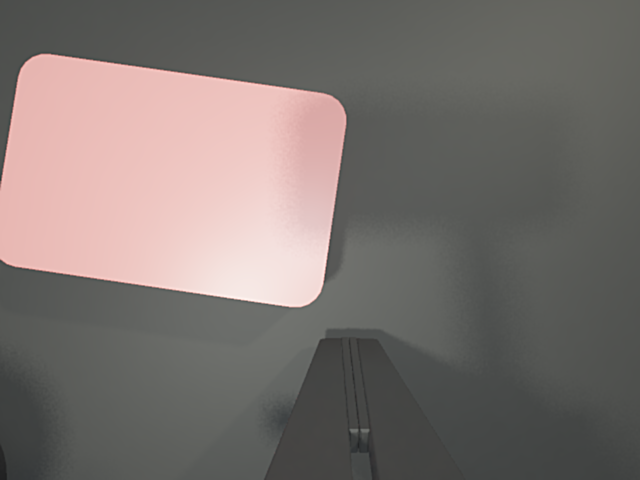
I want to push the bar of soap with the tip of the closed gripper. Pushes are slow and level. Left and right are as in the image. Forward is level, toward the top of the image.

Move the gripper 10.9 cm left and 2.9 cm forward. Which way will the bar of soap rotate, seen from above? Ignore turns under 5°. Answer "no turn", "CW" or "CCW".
no turn
